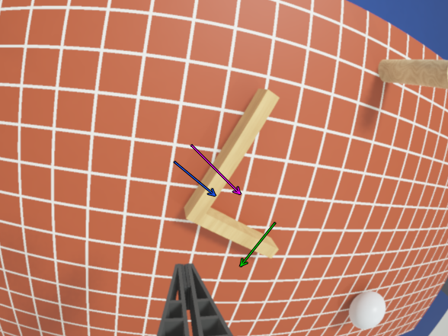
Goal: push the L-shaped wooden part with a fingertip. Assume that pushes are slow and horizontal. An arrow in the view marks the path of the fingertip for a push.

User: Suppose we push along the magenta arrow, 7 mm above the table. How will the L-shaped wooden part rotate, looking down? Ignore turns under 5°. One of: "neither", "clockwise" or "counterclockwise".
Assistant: neither
